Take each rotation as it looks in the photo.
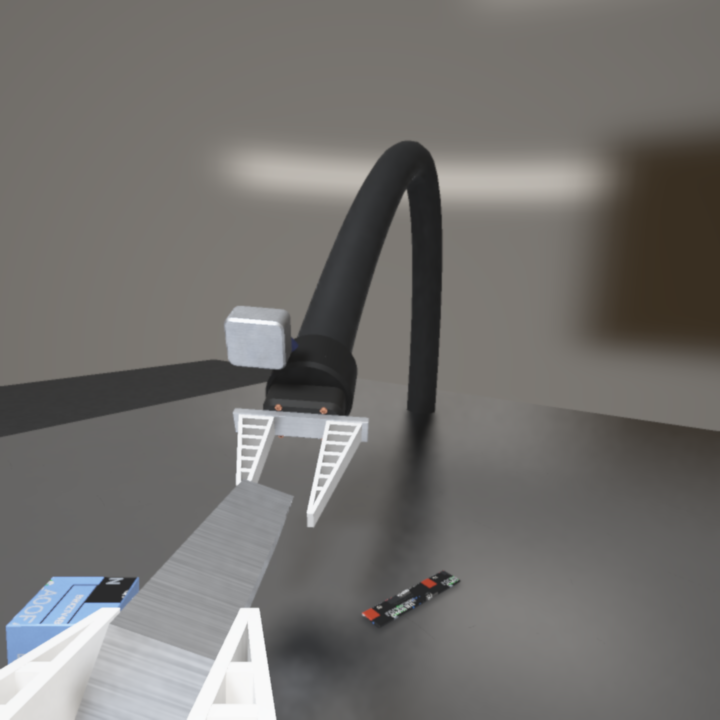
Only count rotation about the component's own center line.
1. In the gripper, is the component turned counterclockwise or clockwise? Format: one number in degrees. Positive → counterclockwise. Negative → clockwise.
-19
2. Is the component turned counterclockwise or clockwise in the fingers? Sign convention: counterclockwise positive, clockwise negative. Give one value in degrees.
-19
